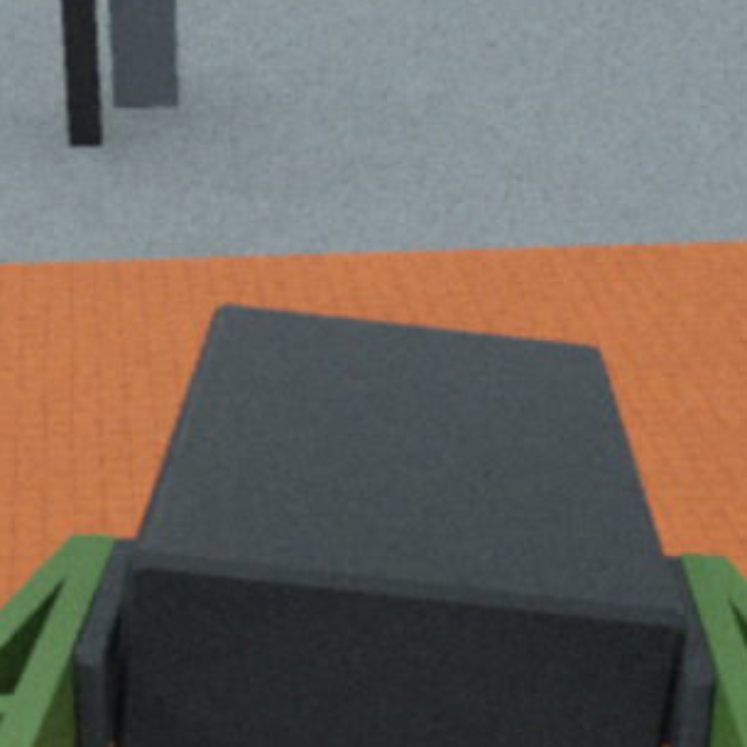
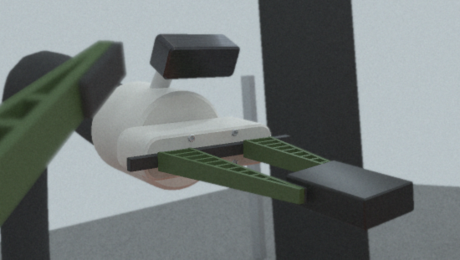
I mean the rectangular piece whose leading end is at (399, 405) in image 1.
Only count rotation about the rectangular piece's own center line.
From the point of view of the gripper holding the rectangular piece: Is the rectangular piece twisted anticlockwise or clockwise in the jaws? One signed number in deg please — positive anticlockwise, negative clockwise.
-5.0
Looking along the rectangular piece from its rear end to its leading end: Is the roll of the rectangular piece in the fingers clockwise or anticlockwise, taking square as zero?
Clockwise
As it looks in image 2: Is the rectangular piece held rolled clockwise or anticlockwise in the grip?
Anticlockwise
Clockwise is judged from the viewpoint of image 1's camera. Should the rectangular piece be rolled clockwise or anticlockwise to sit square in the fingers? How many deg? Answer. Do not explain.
5.0° anticlockwise
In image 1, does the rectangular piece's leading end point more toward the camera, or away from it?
Away
